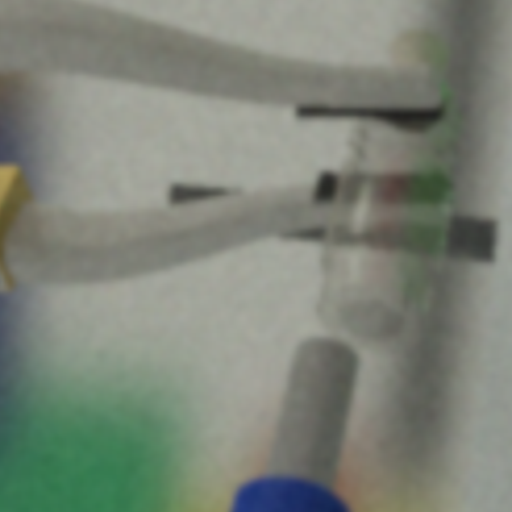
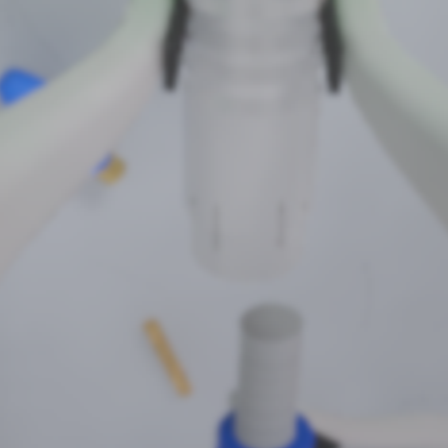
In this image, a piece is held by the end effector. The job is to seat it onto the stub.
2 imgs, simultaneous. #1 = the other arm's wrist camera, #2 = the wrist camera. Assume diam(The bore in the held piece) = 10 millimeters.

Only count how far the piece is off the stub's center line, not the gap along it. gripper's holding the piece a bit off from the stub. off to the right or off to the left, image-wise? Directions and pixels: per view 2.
to the left

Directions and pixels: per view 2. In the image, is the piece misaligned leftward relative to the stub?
Yes

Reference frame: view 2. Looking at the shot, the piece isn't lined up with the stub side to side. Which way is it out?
Left

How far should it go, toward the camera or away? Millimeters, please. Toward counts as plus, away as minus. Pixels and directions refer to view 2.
+4.3 mm

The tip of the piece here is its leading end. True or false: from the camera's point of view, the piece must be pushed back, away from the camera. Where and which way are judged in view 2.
False

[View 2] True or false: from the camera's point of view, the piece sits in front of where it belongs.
False
